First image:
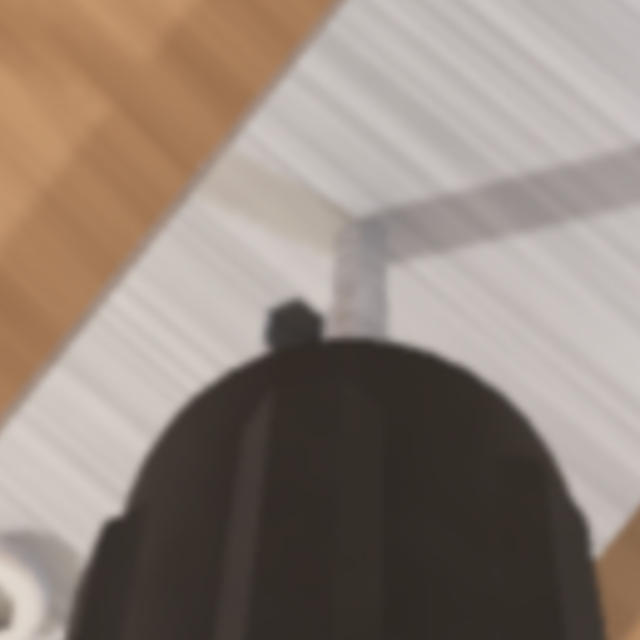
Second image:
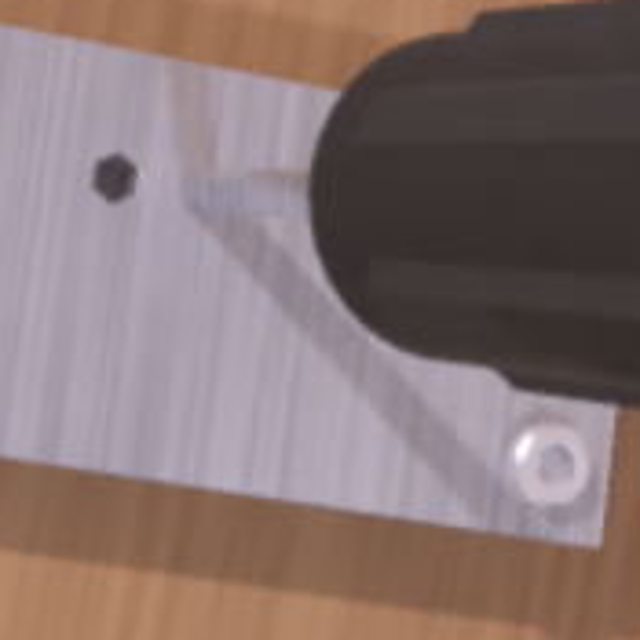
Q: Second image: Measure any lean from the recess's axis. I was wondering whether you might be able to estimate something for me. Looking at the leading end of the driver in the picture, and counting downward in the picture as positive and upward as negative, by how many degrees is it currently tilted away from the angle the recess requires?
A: -5°
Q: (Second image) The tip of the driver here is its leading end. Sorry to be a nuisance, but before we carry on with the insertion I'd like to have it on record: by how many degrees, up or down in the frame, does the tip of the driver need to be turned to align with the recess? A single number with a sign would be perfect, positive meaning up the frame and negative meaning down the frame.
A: -5°
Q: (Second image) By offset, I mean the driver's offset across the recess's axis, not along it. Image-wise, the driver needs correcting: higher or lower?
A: Higher
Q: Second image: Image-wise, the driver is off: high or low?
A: Low
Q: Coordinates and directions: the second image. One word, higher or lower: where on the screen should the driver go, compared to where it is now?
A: higher
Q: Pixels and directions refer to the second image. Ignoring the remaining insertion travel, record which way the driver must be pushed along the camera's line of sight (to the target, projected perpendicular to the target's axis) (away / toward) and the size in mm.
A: Toward, 6.1 mm
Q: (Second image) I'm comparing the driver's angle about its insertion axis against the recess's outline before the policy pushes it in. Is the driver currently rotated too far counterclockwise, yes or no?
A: Yes.
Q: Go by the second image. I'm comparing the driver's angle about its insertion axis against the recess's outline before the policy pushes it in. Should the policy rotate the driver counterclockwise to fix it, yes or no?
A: No.
